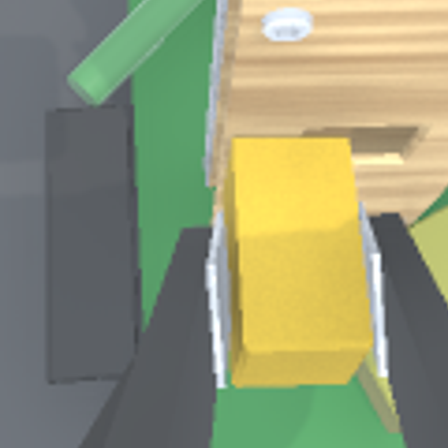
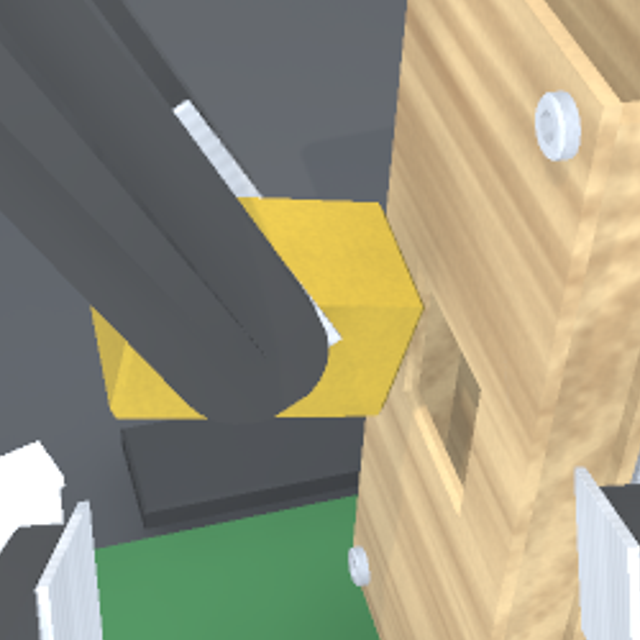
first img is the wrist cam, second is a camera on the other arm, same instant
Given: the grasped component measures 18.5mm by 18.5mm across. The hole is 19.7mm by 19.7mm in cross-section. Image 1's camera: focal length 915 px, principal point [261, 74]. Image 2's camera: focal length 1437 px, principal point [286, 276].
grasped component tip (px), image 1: [282, 161]
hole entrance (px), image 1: [357, 147]
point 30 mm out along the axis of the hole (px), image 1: [376, 328]
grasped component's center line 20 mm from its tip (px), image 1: [292, 276]
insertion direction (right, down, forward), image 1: [-0.06, -0.92, 0.38]
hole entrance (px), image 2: [438, 390]
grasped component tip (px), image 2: [384, 309]
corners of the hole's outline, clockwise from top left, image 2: [420, 274], [477, 390], [457, 508], [405, 391]
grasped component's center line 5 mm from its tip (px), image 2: [346, 308]
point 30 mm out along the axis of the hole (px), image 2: [187, 431]
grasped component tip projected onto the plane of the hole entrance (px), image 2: [405, 306]
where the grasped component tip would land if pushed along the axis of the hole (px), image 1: [281, 146]
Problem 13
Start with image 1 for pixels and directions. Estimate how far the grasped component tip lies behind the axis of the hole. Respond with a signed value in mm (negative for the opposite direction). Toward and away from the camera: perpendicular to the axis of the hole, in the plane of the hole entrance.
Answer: -3.9
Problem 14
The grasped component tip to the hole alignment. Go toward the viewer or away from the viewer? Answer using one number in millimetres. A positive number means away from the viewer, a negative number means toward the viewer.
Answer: 3.9
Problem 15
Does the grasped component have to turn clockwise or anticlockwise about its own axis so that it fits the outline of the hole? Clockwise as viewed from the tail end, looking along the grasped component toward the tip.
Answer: anticlockwise
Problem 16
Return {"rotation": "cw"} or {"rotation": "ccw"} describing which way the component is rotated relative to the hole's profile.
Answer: {"rotation": "cw"}
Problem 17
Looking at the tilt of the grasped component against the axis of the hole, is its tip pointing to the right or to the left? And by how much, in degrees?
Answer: 1° left
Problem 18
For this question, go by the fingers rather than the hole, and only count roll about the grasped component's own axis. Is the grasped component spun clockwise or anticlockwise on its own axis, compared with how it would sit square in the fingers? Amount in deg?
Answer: 10° clockwise
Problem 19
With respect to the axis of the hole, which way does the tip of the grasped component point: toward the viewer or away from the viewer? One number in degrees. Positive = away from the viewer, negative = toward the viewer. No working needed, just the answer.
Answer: 11
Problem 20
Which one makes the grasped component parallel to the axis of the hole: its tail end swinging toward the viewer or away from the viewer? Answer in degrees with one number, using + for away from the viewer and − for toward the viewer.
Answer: 11
